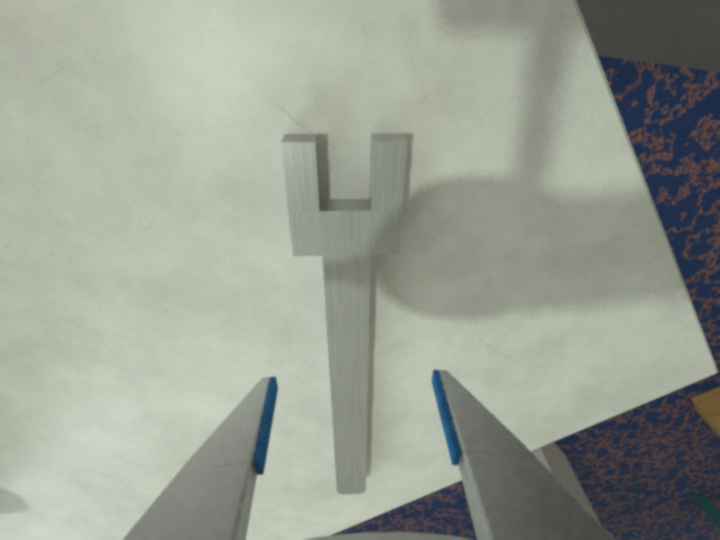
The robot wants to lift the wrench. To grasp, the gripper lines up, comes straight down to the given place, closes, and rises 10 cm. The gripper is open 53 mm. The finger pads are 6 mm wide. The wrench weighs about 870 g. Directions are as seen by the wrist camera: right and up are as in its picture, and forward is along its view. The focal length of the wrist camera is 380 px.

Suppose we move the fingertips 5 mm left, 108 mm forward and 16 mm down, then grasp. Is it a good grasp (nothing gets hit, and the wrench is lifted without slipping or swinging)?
Yes

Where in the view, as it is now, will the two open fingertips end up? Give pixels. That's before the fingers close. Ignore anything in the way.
(307, 356) and (392, 353)

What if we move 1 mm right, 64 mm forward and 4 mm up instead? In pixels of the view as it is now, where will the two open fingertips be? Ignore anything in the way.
(306, 336) and (409, 332)

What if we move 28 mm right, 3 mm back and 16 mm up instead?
(358, 335) and (515, 329)

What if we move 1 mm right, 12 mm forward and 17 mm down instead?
(287, 416) and (428, 410)

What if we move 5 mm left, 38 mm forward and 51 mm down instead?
(285, 472) and (405, 466)

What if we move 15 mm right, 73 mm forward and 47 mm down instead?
(335, 429) and (433, 425)

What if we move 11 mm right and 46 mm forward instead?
(323, 352) and (437, 347)

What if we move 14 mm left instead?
(236, 381) and (391, 375)

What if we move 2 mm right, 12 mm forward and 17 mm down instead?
(289, 418) and (430, 412)
